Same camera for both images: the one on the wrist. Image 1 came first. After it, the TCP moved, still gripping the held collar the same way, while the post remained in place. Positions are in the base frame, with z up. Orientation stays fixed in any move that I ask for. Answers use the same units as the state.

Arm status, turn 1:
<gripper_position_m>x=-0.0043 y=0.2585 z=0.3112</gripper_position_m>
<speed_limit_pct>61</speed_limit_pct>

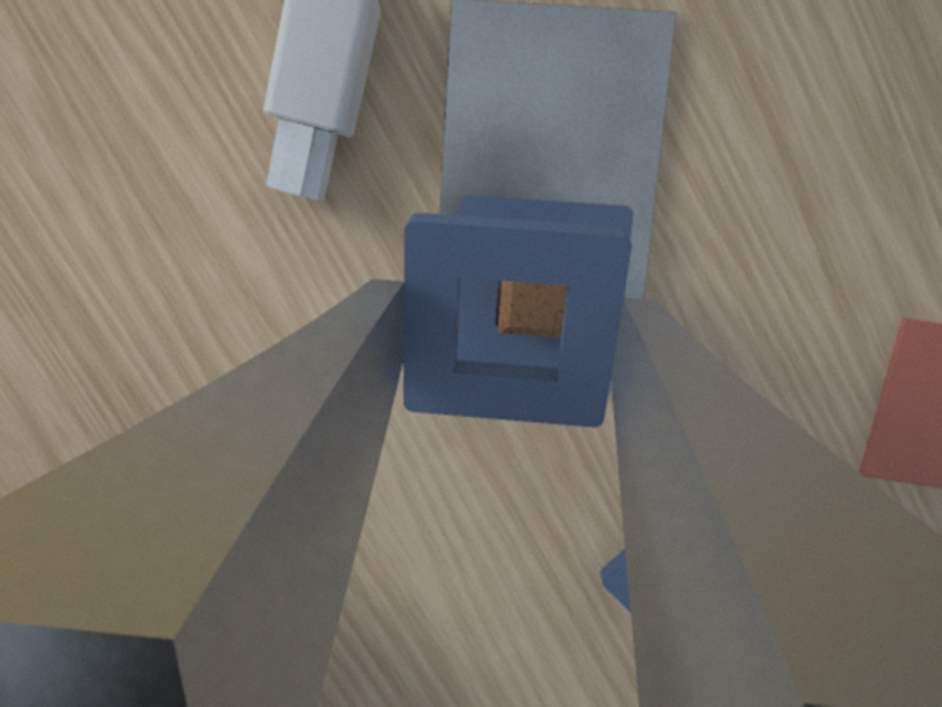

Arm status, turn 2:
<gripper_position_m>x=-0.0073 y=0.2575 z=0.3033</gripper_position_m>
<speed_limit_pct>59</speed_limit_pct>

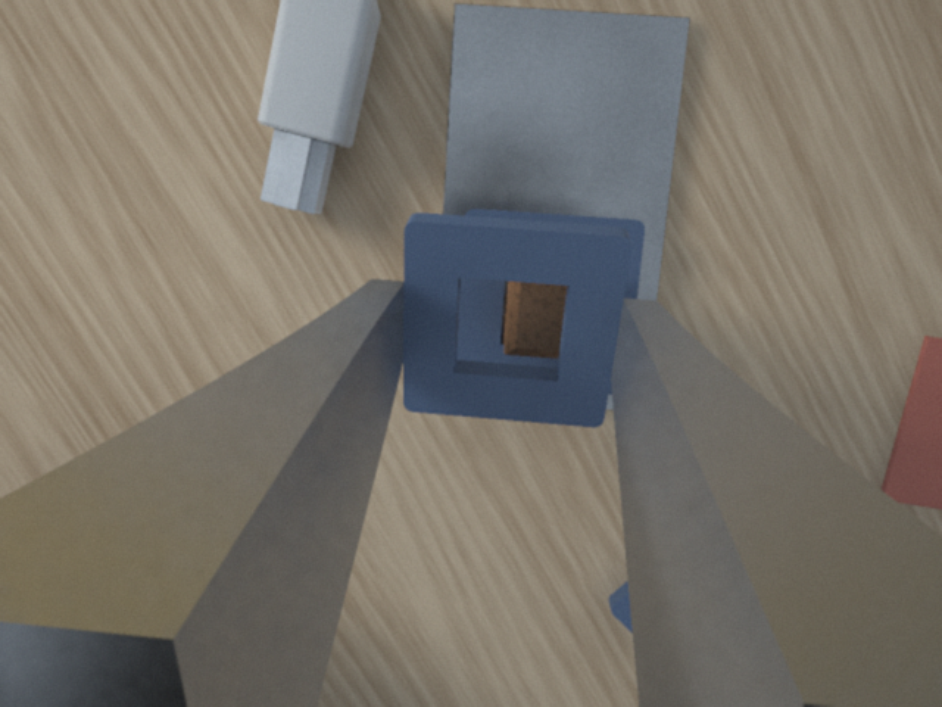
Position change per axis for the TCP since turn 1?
x=-0.0030 y=-0.0010 z=-0.0079

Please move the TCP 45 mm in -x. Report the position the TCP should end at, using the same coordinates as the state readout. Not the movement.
x=-0.0523 y=0.2575 z=0.3033
